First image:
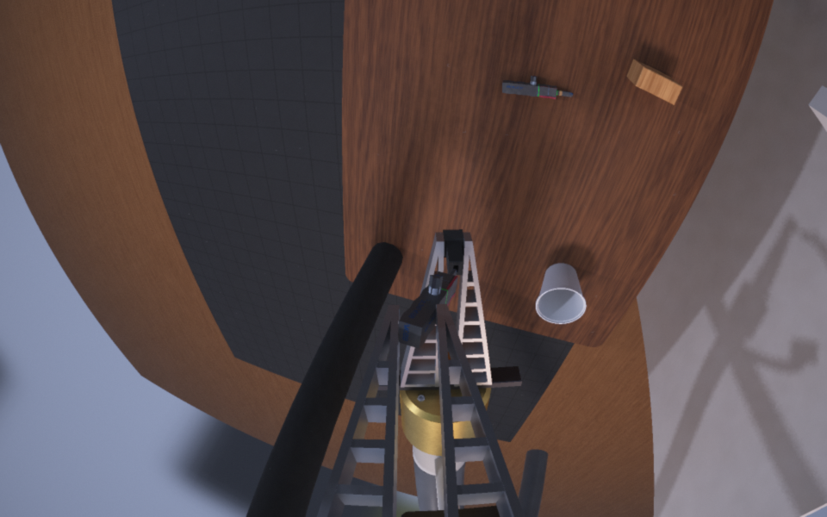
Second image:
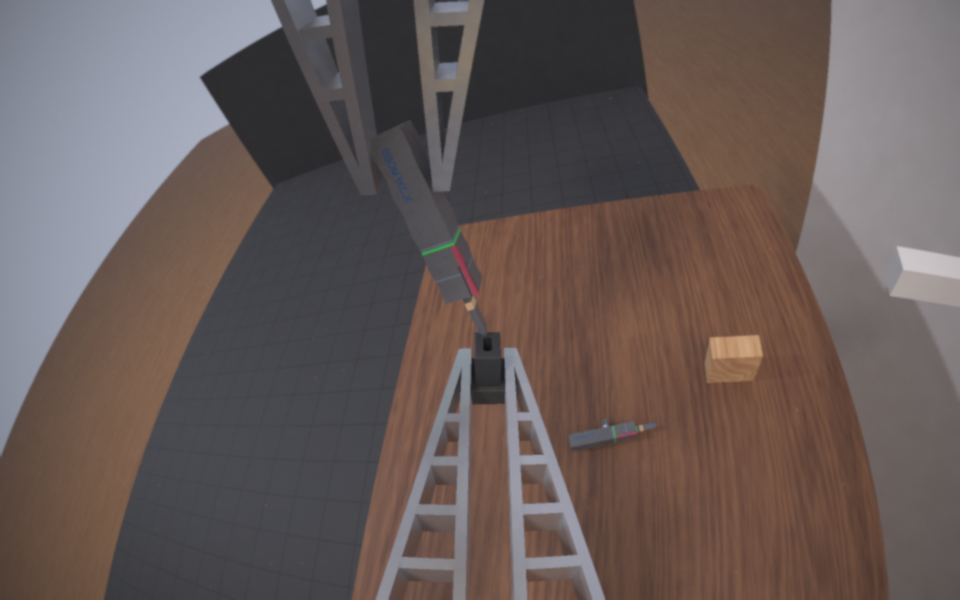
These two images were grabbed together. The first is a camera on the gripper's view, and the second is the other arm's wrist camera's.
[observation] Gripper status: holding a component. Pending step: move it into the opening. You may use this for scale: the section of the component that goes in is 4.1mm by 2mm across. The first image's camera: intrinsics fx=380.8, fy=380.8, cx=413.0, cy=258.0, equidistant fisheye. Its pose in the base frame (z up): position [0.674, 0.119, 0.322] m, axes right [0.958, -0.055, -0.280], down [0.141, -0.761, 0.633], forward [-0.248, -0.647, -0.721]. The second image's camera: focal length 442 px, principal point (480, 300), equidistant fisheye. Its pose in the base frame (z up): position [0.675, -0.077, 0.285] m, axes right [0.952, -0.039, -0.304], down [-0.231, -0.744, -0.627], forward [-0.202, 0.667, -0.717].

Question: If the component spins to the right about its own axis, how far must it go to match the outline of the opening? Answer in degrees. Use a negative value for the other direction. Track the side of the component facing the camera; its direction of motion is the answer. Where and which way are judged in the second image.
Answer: 4
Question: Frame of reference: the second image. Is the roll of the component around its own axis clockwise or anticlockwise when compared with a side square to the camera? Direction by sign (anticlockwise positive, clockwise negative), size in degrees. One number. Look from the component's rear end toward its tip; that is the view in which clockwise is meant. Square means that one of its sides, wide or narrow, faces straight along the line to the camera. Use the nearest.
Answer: -21
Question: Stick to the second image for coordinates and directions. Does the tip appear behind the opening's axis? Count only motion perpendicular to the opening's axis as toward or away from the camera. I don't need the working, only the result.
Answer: Yes
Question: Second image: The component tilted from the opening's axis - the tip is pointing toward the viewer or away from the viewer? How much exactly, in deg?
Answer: Toward, 20°
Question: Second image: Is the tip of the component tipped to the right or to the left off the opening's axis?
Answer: Right
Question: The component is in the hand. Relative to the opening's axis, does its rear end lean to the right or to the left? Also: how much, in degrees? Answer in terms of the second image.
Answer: Left, 21°
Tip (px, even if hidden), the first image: (455, 271)
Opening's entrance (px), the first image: (455, 268)
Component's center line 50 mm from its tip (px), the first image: (418, 322)
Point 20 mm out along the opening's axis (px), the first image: (459, 298)
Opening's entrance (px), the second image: (487, 344)
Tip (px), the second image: (484, 333)
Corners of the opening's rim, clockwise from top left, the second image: (482, 337), (492, 337), (492, 351), (482, 351)
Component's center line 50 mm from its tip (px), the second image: (405, 164)
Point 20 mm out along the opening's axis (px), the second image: (486, 295)
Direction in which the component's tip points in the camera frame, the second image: [0.38, 0.82, 0.44]
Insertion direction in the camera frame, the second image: [0.02, 0.67, 0.74]
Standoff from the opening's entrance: 3.4 mm
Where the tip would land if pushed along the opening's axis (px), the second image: (485, 340)
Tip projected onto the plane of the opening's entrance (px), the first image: (454, 266)
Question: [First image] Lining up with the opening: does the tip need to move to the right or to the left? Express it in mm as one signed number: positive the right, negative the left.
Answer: 0.5
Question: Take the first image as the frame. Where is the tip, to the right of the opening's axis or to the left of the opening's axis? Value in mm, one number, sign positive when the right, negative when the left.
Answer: -0.5
